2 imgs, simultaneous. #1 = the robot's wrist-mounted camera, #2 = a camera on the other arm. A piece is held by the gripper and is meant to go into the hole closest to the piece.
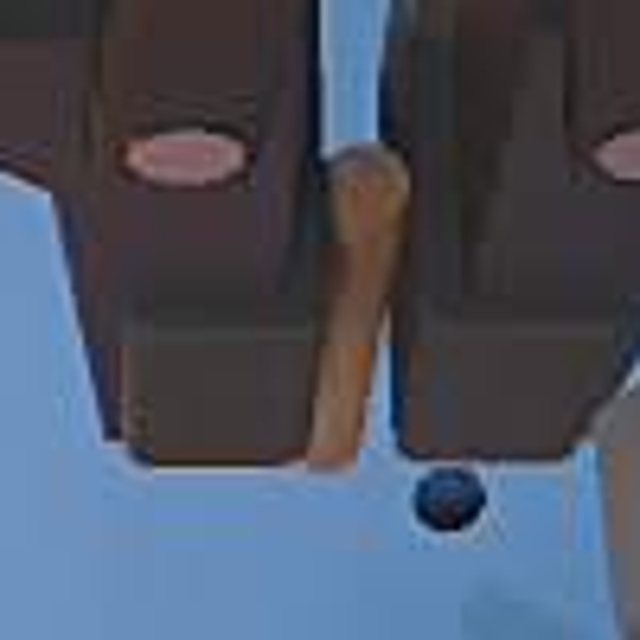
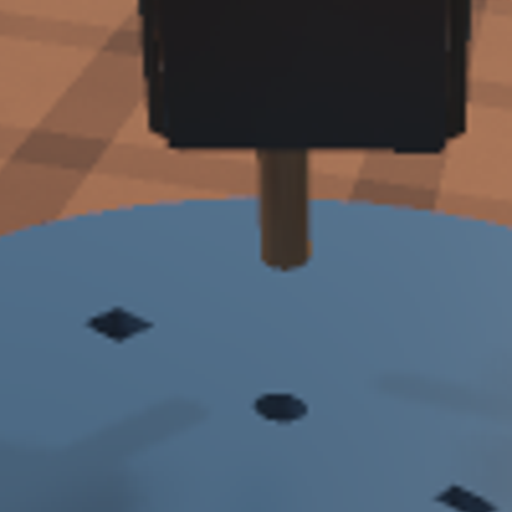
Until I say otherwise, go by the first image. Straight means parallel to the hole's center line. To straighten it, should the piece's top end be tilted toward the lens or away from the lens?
Away from the lens, 9 degrees.
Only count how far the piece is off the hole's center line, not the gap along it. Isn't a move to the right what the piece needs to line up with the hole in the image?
Yes
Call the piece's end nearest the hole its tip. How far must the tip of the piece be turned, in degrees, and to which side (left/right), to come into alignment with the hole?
11 degrees, right
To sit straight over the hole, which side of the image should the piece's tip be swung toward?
Right
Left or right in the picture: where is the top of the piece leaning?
Right
